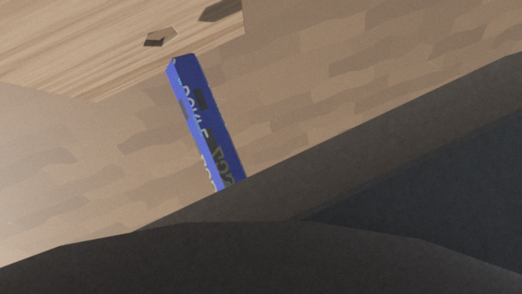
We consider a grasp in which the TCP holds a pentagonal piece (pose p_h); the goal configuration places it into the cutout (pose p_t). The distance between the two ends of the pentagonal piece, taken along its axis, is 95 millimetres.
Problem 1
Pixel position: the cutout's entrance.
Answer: (161, 37)

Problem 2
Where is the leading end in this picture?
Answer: (181, 61)

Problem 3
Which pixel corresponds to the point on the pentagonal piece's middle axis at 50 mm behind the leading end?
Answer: (224, 163)

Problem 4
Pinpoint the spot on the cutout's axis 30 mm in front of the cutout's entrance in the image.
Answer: (189, 97)

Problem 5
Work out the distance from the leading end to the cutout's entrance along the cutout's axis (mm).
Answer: 13.8 mm

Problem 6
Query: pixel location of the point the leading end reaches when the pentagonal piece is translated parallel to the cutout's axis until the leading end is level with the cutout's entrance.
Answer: (168, 33)

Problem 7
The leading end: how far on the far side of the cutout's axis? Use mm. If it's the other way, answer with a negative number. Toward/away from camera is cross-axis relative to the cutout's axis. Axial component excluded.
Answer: -1.8

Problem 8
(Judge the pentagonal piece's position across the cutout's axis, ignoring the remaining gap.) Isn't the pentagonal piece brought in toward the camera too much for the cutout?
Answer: Yes

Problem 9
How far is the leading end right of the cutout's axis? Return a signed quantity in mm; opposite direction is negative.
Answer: 3.7

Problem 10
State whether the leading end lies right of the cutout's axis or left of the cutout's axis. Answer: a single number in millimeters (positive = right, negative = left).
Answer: 3.7

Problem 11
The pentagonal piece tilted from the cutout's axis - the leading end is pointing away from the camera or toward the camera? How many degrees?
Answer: Away, 4°

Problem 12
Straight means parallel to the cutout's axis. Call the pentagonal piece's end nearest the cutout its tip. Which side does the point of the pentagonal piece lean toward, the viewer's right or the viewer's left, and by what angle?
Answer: The viewer's right, 3°

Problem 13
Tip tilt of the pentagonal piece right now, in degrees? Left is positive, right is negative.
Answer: -3°
